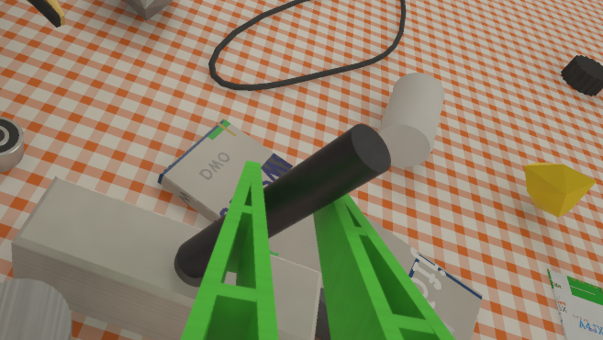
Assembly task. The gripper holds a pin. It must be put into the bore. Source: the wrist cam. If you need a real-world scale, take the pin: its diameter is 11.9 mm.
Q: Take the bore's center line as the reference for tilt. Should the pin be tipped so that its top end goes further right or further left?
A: left
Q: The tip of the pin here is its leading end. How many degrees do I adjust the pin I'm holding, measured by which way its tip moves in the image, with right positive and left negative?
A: 20°
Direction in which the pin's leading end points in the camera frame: [-0.57, 0.48, 0.66]
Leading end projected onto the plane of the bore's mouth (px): (192, 262)
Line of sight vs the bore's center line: 31°
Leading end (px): (193, 259)
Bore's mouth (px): (197, 264)
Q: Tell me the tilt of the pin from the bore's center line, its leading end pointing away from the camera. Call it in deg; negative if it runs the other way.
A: 1
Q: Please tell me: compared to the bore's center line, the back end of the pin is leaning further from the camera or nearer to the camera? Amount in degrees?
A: Nearer, 1°
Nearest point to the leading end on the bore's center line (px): (199, 261)
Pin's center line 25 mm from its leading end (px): (239, 230)
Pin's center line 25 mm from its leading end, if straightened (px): (212, 214)
